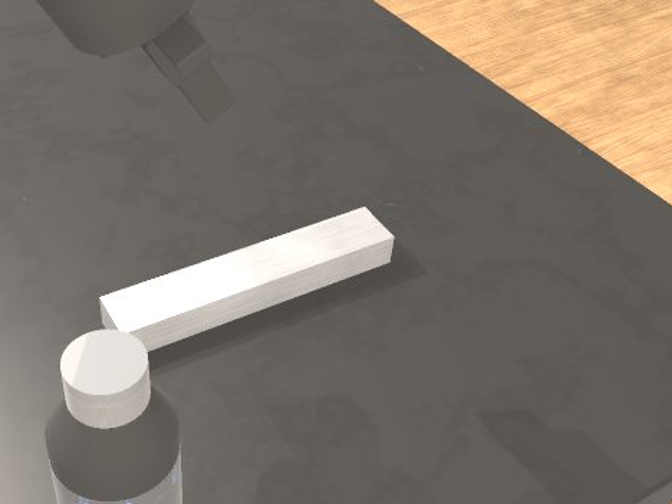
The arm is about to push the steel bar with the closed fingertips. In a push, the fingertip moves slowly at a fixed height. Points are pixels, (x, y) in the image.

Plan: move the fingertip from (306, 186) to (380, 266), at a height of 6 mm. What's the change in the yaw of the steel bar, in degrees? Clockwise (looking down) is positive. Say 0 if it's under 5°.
26
